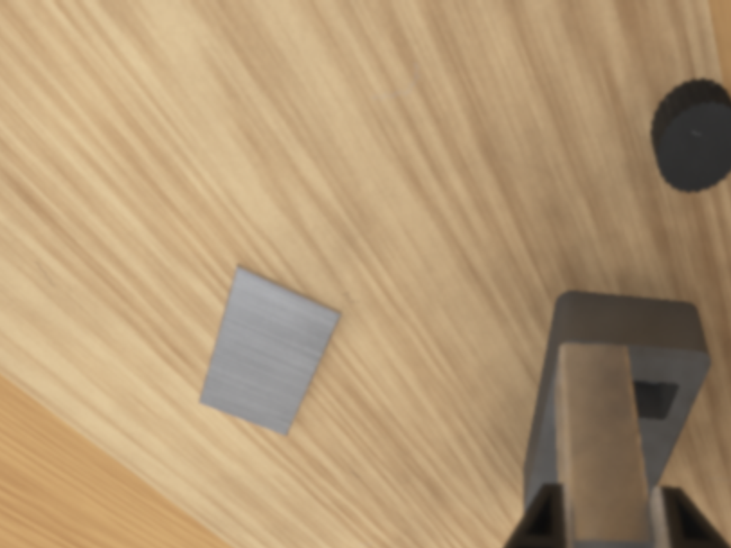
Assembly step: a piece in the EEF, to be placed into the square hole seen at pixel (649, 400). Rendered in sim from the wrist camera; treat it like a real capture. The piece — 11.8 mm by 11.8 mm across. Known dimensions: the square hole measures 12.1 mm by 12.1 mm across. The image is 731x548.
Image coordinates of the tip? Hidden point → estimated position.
(589, 371)
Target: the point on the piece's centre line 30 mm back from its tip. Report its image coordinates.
(601, 501)
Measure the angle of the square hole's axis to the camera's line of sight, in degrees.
43 degrees
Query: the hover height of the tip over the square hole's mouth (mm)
32.3 mm
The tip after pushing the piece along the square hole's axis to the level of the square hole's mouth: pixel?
(580, 269)
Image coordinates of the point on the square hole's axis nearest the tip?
(665, 500)
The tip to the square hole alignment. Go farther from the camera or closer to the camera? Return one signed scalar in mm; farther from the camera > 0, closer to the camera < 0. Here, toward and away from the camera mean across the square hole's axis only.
+39.3
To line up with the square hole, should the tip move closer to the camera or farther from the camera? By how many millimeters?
Farther, 39.3 mm
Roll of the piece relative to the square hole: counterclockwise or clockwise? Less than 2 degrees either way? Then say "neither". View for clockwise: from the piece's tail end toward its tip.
Counterclockwise
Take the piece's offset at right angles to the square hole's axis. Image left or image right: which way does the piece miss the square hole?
Image left
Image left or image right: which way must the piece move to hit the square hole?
Image right
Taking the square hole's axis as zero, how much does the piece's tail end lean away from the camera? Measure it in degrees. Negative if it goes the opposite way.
0
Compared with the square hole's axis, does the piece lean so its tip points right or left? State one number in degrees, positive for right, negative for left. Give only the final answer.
0
